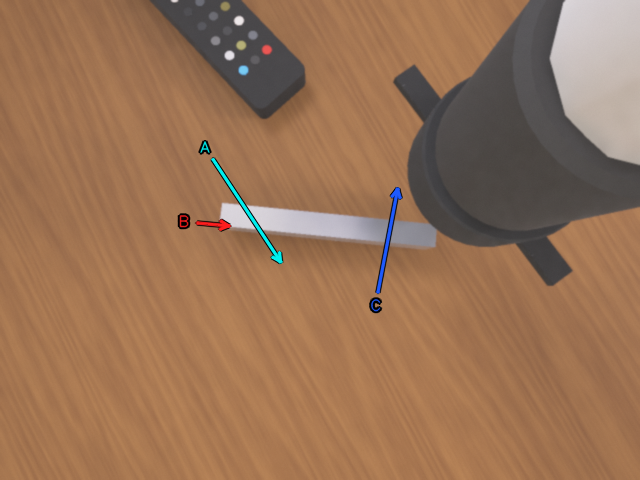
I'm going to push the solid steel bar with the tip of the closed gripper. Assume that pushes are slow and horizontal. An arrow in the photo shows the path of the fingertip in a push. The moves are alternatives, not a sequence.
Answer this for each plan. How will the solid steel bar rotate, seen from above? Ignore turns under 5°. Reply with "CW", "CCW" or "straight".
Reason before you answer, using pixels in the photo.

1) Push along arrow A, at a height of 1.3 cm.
Center of mass: [327, 227]
Path: [213, 159] to [280, 261]
Looking along the push, its line passes 4.4 cm right of the center of mass.
Pushing on the right turns it counterclockwise.
Answer: CCW

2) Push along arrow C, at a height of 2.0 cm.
Center of mass: [327, 227]
Path: [377, 292] to [397, 189]
Looking along the push, its line passes 4.5 cm right of the center of mass.
Pushing on the right turns it counterclockwise.
Answer: CCW
